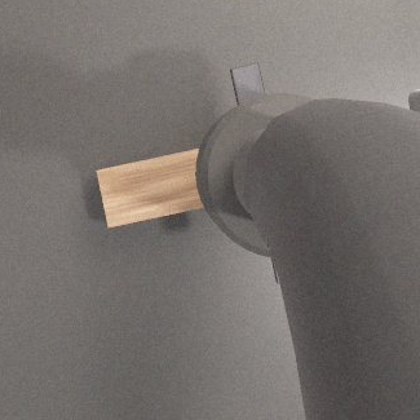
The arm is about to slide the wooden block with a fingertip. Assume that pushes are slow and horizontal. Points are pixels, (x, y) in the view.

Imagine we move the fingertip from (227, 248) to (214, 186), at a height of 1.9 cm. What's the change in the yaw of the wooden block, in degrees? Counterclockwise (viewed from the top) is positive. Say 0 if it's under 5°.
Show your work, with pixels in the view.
In the view, it goes mostly up.
The center of mass is at (161, 185).
The push's line passes right of the center of mass.
Pushing up, right of the center of mass, turns it counterclockwise.
Answer: 18
